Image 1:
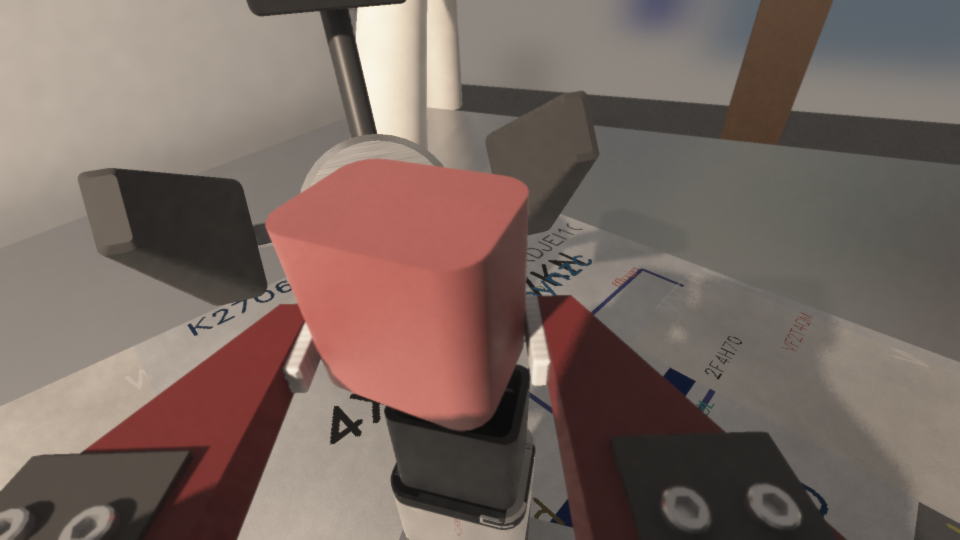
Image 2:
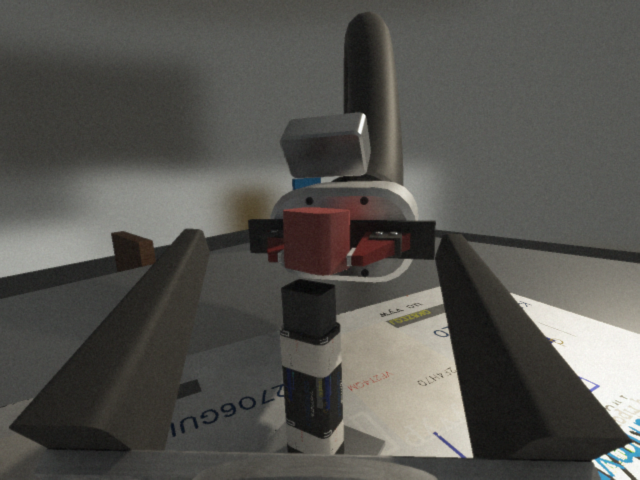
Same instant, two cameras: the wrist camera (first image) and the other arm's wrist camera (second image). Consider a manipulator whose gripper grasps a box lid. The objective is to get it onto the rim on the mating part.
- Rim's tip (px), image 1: (460, 391)
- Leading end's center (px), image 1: (428, 353)
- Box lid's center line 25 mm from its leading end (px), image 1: (405, 227)
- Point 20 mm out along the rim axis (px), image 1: (453, 308)
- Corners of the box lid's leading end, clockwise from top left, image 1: (391, 293), (531, 330), (482, 441), (315, 379)
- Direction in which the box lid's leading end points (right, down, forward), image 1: [0.04, 0.79, 0.61]
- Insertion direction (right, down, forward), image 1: [0.03, 0.82, 0.57]
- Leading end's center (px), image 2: (316, 267)
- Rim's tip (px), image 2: (308, 286)
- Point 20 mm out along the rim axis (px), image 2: (306, 249)
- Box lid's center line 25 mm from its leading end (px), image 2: (316, 217)
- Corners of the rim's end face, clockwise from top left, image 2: (278, 288), (298, 278), (337, 285), (319, 296)
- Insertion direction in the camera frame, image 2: [0.04, 0.97, 0.22]
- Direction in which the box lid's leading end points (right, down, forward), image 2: [0.01, 0.98, 0.18]
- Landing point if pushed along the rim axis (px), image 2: (317, 287)
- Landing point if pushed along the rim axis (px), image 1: (434, 394)

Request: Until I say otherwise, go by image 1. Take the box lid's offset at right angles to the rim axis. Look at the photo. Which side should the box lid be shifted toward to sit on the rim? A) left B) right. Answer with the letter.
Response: B

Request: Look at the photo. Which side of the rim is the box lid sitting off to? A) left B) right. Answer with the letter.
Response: A

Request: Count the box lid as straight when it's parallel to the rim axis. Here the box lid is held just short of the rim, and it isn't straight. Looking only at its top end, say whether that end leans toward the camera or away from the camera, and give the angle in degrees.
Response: Toward the camera, 3°

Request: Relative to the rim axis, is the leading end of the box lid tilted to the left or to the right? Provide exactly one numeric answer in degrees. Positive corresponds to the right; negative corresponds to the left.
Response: 1

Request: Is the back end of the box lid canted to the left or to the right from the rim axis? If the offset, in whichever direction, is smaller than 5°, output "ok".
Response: ok

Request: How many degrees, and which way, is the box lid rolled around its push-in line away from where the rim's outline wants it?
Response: 9° clockwise.

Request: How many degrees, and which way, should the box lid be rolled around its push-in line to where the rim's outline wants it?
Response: 9° counterclockwise.

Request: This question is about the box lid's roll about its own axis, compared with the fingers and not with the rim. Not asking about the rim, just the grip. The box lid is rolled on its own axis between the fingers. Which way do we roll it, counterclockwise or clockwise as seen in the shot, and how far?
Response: Counterclockwise, 24°

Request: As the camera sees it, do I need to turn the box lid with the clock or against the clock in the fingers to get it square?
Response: against

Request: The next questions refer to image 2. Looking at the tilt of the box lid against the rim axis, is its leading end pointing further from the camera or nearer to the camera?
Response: Nearer

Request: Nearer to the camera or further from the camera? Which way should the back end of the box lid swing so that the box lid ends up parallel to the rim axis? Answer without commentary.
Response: Nearer
